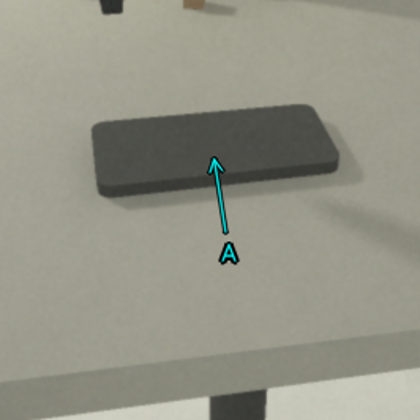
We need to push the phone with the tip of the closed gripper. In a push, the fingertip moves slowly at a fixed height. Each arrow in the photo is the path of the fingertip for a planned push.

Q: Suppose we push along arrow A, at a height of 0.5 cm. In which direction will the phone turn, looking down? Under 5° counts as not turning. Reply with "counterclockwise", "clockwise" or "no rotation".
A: no rotation
